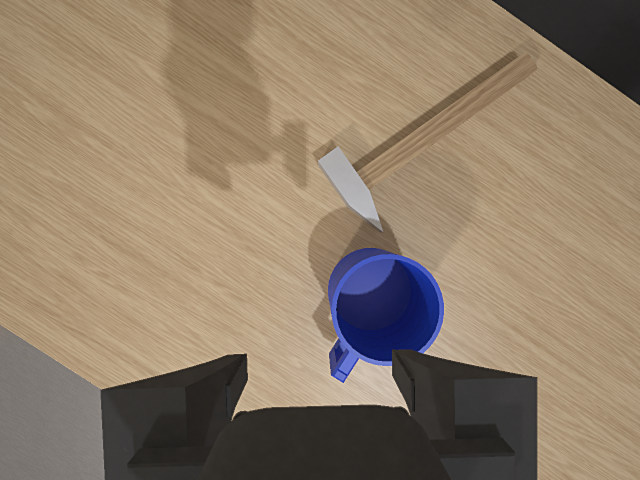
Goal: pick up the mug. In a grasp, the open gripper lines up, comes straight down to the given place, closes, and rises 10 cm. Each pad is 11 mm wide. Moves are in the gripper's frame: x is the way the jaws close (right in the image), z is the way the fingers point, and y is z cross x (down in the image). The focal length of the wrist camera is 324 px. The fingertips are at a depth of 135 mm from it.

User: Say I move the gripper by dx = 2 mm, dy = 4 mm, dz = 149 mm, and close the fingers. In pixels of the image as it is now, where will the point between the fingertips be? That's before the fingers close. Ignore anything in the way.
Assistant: [320, 297]

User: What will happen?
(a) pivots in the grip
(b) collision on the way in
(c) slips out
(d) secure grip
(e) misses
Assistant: d

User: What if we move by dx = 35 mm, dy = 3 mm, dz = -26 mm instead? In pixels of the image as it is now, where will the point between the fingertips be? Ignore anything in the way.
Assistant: [423, 403]

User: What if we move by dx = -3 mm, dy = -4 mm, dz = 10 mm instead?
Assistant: [312, 346]

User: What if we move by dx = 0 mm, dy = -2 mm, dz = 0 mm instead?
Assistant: [319, 361]

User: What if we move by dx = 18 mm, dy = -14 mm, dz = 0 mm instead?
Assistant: [361, 329]

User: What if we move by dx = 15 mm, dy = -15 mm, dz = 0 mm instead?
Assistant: [355, 327]

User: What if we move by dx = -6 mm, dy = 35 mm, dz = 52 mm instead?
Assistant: [310, 385]

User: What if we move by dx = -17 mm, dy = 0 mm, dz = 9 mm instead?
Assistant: [281, 357]

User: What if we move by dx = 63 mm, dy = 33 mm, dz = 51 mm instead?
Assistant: [428, 380]
